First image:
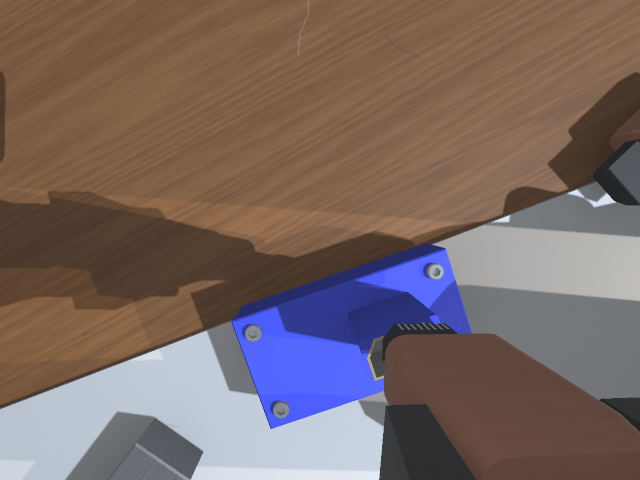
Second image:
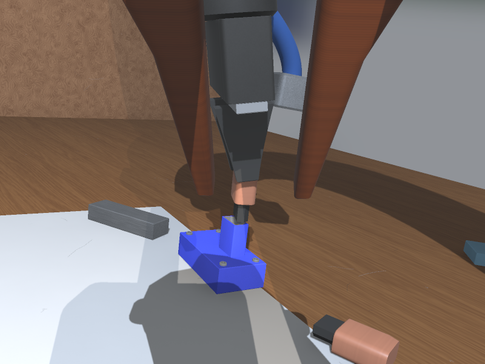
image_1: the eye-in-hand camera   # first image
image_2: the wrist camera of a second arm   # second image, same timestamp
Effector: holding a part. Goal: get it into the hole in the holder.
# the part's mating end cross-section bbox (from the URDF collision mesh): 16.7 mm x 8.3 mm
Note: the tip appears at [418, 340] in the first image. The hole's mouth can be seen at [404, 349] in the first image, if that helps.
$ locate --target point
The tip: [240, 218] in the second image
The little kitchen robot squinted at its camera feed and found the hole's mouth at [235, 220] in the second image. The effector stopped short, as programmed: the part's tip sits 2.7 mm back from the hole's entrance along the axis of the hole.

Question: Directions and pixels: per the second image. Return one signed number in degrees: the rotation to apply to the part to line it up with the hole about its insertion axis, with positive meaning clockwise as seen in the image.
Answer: -19

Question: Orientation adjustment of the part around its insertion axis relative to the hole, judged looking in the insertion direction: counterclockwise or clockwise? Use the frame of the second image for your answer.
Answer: counterclockwise

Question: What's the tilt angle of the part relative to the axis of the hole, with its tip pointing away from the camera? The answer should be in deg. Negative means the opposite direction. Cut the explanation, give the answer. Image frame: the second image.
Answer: 3

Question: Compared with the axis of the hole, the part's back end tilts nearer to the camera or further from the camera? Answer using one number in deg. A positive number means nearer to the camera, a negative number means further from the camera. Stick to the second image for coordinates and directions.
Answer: 3

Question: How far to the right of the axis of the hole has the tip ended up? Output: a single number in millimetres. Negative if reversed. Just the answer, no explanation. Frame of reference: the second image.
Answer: 3.6

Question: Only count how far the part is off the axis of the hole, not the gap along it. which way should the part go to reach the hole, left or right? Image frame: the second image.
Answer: left

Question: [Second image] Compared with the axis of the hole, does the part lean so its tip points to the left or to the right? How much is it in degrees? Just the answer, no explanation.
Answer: right, 1°

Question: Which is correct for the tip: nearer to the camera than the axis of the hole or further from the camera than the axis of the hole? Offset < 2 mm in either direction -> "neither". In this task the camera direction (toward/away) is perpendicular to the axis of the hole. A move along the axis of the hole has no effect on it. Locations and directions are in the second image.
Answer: neither

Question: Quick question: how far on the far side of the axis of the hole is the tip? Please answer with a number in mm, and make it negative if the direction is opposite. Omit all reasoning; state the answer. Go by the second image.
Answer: -1.6
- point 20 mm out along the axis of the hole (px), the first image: [435, 394]
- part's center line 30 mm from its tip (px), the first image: [495, 425]
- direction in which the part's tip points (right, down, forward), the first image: [-0.07, -0.10, 0.99]
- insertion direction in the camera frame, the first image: [-0.02, -0.07, 1.00]
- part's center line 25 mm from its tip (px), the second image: [244, 184]
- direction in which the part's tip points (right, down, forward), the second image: [-0.10, 0.95, 0.29]
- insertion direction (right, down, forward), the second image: [-0.12, 0.96, 0.24]
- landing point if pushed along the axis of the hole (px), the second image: [240, 221]
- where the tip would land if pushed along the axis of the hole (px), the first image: [414, 336]
